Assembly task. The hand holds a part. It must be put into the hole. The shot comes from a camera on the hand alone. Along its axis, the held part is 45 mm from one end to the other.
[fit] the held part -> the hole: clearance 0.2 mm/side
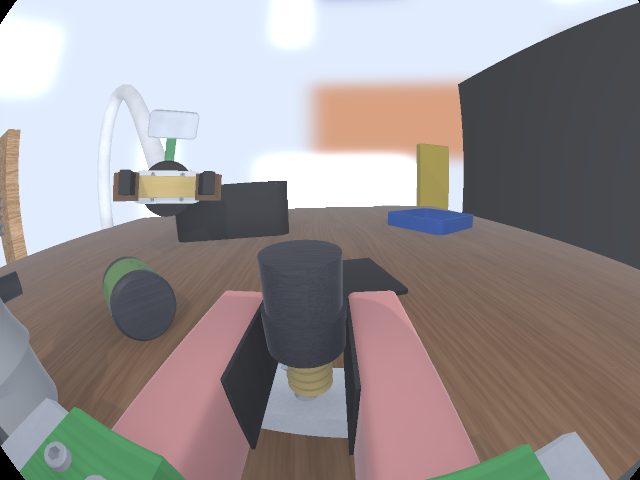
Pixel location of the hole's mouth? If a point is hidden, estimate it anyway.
(306, 392)
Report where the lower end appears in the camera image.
(311, 389)
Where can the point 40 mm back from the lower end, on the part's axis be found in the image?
(300, 272)
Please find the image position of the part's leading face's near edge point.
(312, 398)
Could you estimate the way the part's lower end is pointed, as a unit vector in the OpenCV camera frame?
[0.02, 0.96, 0.27]
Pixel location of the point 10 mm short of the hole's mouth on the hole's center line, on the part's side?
(304, 370)
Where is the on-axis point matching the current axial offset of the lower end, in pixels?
(306, 390)
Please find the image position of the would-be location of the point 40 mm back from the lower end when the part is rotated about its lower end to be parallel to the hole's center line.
(302, 268)
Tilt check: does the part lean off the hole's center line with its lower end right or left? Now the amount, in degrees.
Right, 0.6°
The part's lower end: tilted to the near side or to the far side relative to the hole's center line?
Far side
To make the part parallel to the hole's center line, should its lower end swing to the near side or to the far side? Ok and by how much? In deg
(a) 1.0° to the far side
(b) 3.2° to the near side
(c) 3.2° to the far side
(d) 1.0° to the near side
b
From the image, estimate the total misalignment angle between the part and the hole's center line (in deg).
3.3°
